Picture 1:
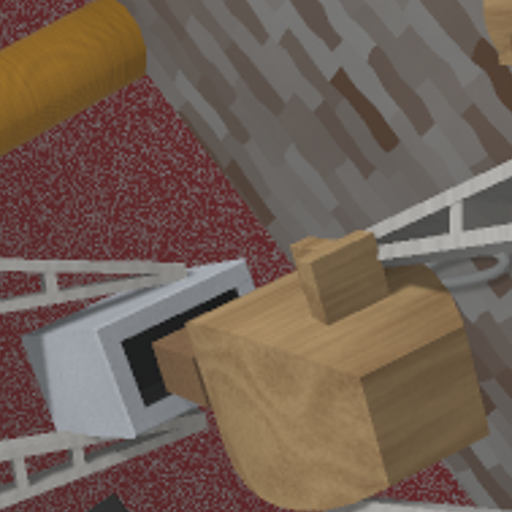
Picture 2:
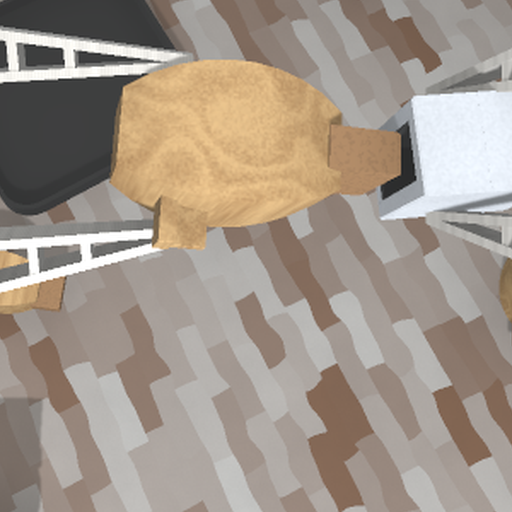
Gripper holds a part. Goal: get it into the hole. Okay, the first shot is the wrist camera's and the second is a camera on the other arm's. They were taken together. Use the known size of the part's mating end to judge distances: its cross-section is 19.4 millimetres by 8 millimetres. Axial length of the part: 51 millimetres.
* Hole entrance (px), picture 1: (191, 346)
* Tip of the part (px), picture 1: (210, 340)
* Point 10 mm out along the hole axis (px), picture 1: (228, 344)
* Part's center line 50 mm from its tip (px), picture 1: (418, 404)
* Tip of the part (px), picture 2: (380, 166)
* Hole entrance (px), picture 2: (394, 163)
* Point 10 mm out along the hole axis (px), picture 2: (342, 167)
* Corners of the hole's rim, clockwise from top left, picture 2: (376, 149), (408, 122), (415, 179), (382, 199)
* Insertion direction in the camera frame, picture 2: [1.00, -0.07, 0.06]
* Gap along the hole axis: 2 mm
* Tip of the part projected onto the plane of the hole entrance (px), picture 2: (390, 165)
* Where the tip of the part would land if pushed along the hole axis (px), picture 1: (203, 341)

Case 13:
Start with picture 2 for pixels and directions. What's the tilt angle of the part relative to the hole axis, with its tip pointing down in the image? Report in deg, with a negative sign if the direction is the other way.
10

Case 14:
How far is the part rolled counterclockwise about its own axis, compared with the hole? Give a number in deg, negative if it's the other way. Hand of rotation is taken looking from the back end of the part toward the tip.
2

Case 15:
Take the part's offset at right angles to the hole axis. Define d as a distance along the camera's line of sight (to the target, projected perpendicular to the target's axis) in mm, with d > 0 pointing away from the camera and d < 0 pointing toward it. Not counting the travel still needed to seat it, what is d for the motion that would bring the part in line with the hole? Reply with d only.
-2

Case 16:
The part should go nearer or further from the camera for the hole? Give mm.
Nearer, 2 mm.

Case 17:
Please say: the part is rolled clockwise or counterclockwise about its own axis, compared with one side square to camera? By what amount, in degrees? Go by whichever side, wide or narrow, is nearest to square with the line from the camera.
Counterclockwise, 16 degrees

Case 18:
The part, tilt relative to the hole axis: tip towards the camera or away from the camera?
Away

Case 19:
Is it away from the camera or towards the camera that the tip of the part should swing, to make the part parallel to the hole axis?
Towards

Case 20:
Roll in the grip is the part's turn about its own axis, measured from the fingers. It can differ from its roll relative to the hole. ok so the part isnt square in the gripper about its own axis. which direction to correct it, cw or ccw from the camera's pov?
cw

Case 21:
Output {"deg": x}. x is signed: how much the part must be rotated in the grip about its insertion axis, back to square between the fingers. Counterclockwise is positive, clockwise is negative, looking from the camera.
{"deg": -26}
